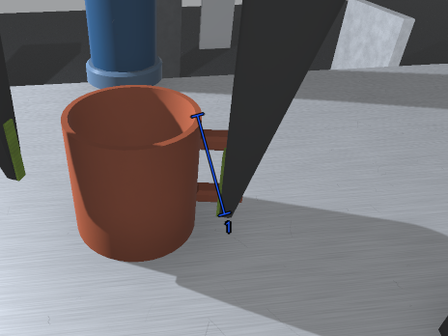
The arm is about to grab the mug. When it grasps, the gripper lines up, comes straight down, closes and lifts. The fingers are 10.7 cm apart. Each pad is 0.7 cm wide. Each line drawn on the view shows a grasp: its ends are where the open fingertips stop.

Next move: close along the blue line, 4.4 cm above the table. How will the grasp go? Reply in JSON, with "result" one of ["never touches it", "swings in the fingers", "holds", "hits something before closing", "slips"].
{"result": "holds"}
